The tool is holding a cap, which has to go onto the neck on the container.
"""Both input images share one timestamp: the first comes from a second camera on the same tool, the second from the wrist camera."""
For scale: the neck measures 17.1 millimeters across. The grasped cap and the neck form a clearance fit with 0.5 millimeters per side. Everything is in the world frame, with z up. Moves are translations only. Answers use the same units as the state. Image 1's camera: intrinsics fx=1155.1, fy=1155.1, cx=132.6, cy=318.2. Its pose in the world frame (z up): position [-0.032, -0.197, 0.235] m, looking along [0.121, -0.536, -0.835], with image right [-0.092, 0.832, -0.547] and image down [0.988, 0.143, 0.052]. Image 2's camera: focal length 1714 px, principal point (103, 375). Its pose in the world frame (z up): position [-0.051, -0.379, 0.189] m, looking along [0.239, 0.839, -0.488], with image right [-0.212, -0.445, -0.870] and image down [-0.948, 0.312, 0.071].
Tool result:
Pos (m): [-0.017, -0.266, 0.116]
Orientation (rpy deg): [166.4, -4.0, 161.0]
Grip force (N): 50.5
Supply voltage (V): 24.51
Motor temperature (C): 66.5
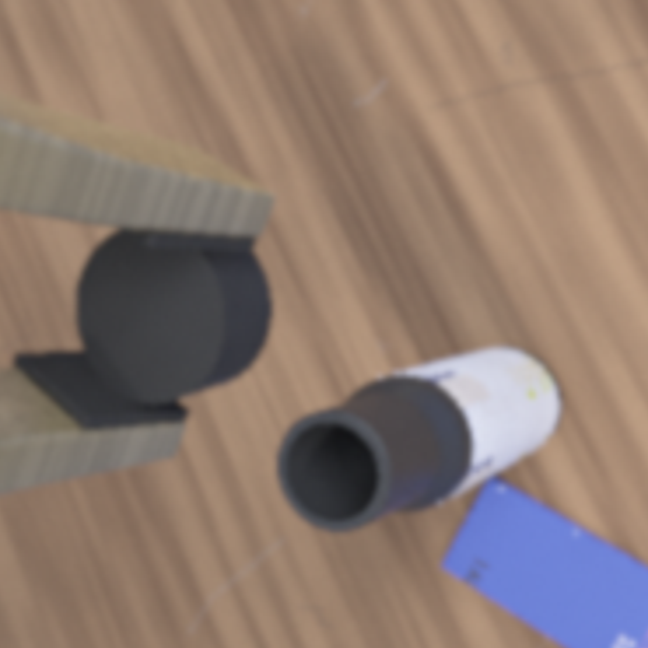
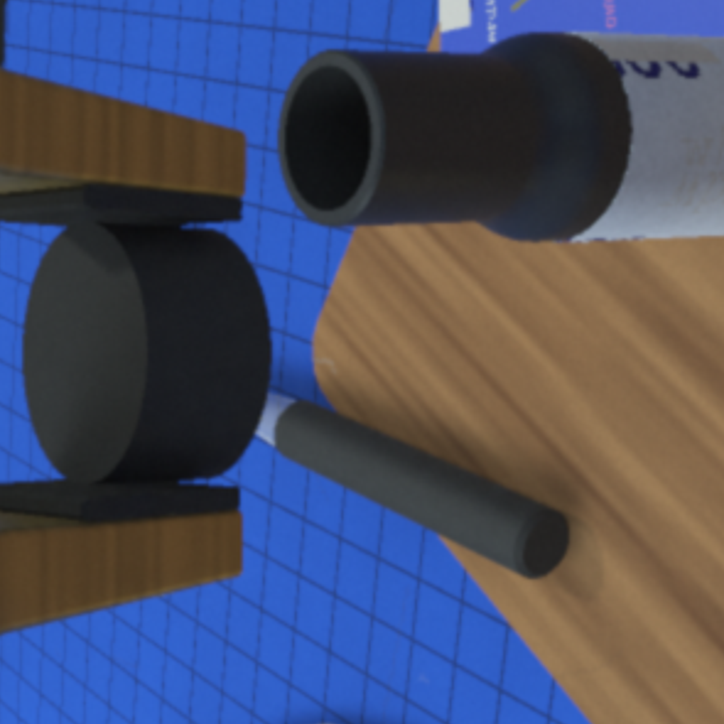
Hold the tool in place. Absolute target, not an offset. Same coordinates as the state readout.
[-0.017, -0.266, 0.116]

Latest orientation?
[166.4, -4.0, 161.0]
